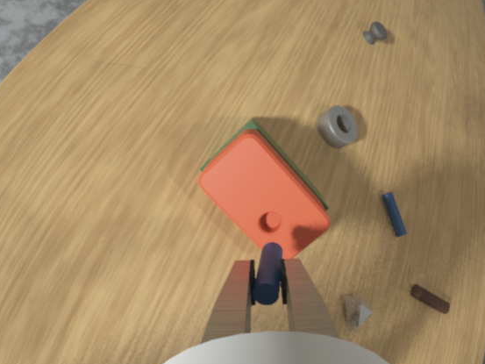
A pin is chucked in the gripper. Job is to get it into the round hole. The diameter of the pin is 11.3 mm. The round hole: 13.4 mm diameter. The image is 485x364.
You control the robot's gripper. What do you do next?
Swing the pin's tail end 5° right, pivoting on its leading end. Shift the pin 3.7 mm closer to the camera. Then slide it straight in.
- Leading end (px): (272, 251)
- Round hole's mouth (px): (270, 223)
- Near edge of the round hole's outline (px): (269, 213)
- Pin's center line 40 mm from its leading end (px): (266, 291)
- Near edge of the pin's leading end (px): (271, 242)
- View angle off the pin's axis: 26°
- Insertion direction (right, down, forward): [-0.03, -0.27, 0.96]
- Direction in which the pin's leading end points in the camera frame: [0.06, -0.28, 0.96]
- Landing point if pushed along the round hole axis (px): (270, 229)
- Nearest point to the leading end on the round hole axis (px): (271, 245)
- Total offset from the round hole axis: 3.8 mm
